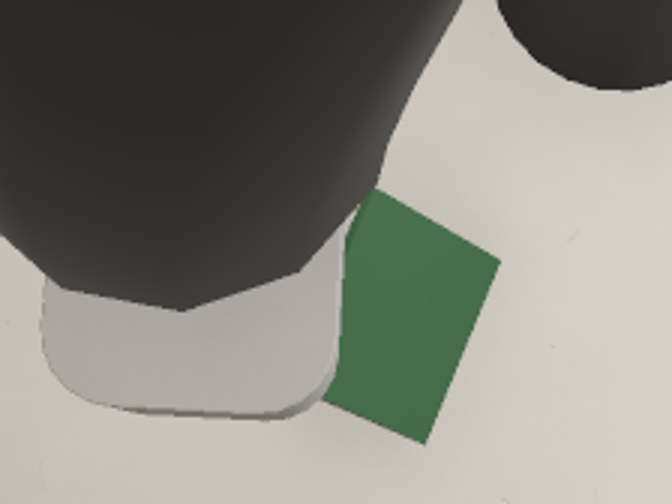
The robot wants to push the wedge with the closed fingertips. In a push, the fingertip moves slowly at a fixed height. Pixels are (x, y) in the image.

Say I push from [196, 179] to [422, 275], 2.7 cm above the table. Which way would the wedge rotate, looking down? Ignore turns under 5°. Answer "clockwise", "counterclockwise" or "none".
clockwise
